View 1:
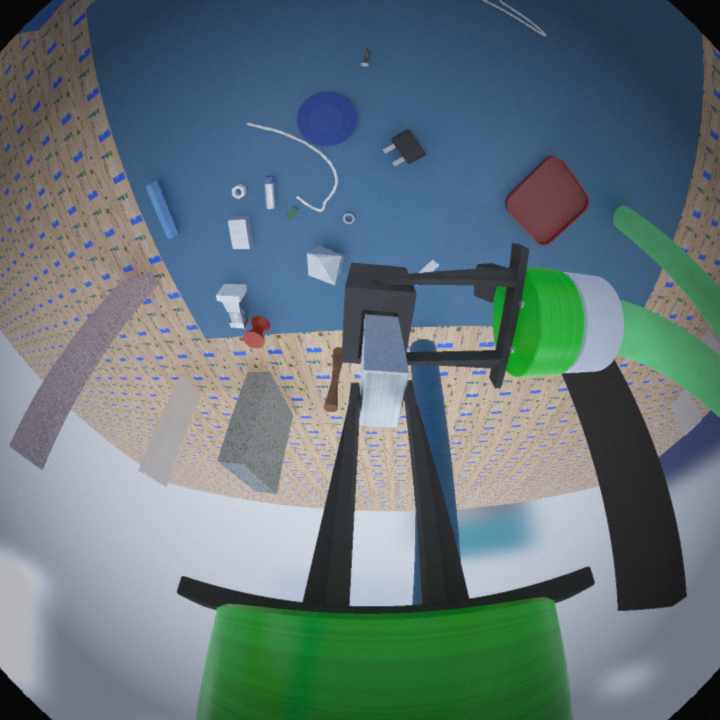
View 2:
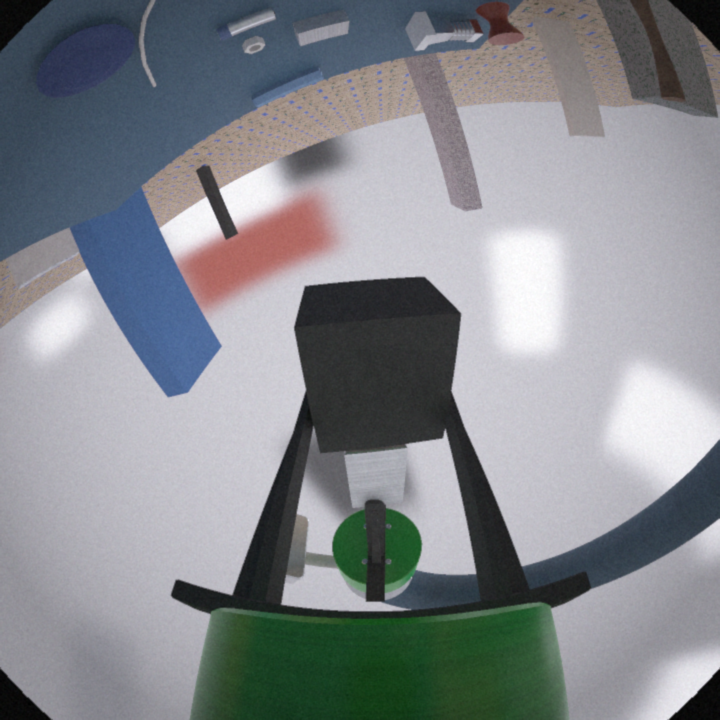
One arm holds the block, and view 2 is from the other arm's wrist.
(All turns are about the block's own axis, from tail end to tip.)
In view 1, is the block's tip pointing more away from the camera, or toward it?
Away

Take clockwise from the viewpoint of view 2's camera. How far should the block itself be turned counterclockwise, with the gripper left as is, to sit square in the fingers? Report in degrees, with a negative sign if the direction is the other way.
-8

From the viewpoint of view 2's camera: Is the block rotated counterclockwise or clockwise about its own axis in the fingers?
Counterclockwise
